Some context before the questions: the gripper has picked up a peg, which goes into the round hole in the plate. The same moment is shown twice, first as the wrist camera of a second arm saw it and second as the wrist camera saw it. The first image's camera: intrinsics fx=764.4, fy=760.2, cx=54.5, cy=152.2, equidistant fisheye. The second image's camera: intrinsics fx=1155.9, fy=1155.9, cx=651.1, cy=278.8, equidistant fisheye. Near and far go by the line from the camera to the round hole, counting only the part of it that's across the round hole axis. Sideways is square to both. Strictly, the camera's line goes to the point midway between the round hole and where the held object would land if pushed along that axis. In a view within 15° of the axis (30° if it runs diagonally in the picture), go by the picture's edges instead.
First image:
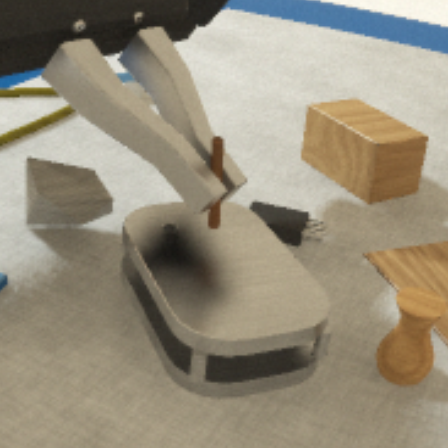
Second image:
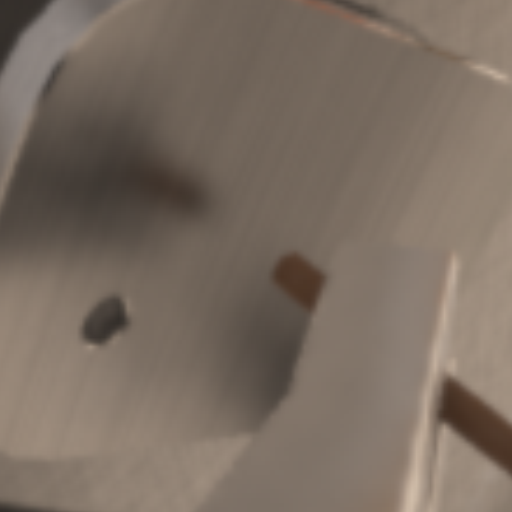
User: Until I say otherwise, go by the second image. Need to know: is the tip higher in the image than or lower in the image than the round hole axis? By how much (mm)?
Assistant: 16 mm higher

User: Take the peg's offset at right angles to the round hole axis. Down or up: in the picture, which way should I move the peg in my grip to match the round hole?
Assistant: down

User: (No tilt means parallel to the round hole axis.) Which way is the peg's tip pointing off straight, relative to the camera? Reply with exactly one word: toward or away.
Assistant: toward

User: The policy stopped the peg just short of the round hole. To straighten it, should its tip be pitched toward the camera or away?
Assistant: Its tip should be pitched away from the camera.

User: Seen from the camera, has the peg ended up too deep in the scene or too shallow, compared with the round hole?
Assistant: Too deep

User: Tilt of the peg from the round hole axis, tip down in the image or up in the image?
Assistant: Up

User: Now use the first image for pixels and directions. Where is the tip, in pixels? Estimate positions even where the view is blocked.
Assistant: [213, 226]

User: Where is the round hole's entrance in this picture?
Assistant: [169, 227]

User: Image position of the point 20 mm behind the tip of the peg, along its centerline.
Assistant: [216, 178]

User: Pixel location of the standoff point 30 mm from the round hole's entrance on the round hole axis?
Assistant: [175, 154]

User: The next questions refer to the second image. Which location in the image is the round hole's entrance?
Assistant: [106, 322]

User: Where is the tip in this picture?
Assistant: [284, 266]

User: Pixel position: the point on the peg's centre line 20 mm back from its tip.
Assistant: [419, 377]

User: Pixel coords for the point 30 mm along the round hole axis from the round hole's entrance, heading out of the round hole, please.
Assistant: [306, 493]

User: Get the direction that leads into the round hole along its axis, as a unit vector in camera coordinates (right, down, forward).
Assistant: [-0.81, -0.49, 0.31]

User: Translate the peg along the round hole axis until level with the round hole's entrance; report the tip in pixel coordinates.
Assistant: [241, 235]

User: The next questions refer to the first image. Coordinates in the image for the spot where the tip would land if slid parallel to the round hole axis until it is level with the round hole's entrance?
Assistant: [211, 243]

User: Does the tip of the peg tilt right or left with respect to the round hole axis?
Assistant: Right

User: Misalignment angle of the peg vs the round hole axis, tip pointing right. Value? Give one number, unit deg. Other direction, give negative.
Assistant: 3

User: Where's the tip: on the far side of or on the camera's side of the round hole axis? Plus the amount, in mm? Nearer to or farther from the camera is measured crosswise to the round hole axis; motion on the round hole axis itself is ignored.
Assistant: 10 mm to the camera's side

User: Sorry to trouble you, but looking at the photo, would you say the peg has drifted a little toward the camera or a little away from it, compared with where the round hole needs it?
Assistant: toward

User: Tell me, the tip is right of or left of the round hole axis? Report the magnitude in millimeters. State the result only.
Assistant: 16 mm right

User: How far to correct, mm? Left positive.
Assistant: 16 mm
